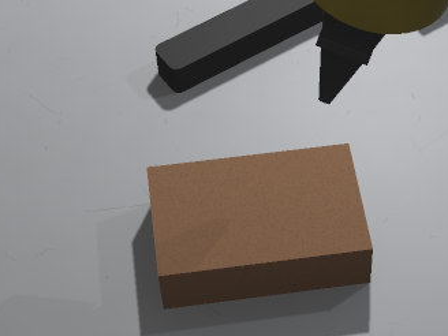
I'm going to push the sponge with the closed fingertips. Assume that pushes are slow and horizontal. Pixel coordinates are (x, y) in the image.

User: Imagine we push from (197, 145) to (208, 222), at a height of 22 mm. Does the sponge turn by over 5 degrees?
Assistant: Yes
